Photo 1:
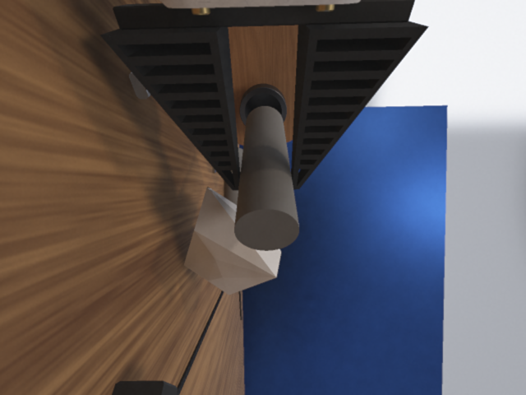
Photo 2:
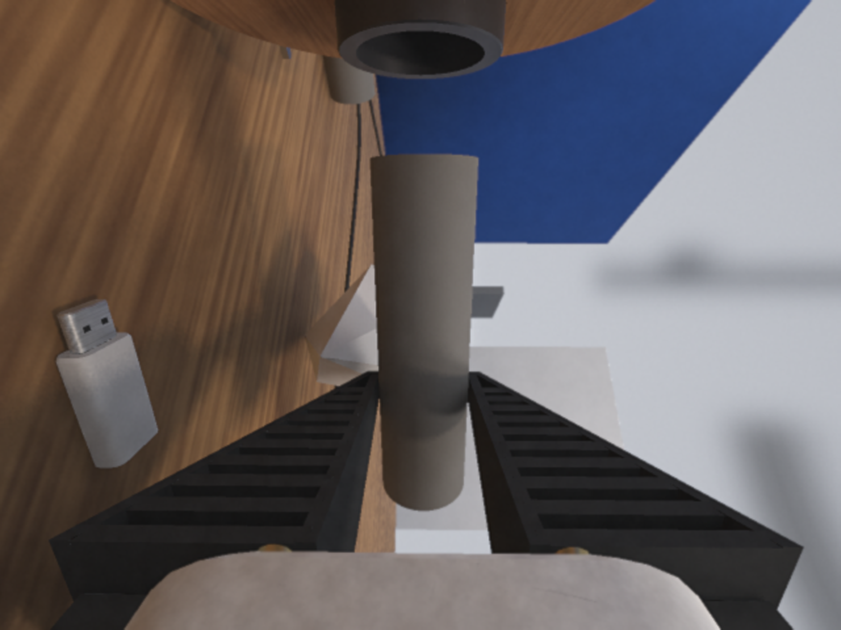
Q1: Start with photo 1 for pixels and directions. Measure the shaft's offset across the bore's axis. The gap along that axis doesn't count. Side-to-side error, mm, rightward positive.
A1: 1.0 mm
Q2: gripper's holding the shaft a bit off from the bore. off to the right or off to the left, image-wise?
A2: to the right
